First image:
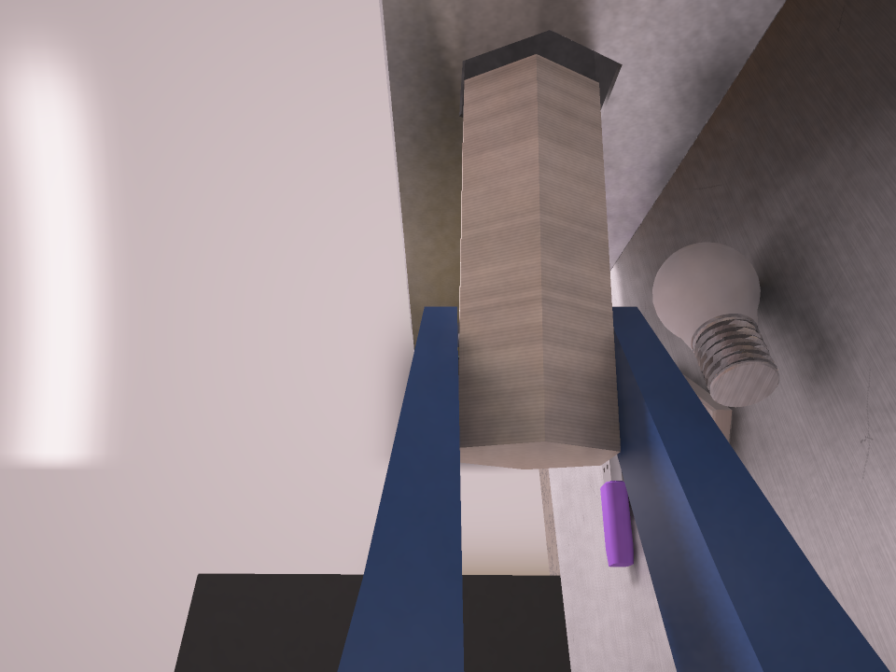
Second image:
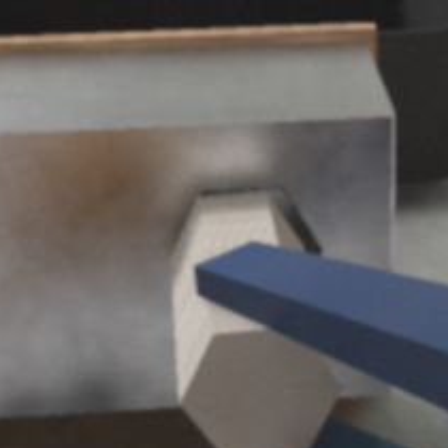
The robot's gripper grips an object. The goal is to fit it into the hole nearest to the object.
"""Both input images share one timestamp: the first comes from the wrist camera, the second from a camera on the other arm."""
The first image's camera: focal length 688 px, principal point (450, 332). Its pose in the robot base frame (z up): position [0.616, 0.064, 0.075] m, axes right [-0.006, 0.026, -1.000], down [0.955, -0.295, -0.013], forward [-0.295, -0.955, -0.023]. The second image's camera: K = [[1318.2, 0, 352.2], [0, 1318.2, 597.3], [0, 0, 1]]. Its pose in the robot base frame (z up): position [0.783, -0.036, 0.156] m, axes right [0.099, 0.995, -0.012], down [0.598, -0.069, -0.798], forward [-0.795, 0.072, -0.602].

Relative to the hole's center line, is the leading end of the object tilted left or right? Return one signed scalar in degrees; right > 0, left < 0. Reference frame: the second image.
-2

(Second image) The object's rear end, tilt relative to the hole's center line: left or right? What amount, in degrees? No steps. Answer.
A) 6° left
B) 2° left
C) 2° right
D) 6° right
C

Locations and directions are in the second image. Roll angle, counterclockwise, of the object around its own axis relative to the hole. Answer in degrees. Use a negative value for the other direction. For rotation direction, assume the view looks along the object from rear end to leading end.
1

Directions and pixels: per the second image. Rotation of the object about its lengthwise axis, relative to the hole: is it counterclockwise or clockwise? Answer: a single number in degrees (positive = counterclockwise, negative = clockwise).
1

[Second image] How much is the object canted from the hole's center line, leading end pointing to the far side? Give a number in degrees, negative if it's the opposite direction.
1

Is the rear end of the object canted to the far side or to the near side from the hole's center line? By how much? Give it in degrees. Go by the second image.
1° to the near side

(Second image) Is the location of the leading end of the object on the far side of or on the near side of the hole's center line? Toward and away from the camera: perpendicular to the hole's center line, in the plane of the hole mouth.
Near side

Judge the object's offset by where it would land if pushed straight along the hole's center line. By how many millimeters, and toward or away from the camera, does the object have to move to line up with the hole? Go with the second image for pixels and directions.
1.2 mm away from the camera.

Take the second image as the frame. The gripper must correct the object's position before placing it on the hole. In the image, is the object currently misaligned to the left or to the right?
To the left
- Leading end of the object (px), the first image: (527, 106)
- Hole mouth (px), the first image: (536, 91)
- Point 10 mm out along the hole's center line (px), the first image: (537, 144)
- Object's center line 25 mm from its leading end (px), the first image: (529, 239)
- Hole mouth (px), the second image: (247, 254)
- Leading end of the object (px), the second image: (237, 251)
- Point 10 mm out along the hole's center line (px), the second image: (249, 275)
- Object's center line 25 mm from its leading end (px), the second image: (246, 305)
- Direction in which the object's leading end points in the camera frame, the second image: [-0.13, -0.58, 0.80]
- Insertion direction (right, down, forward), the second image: [-0.10, -0.60, 0.80]
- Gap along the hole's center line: 1.5 mm
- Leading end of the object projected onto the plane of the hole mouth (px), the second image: (236, 248)
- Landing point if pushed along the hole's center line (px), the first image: (527, 98)
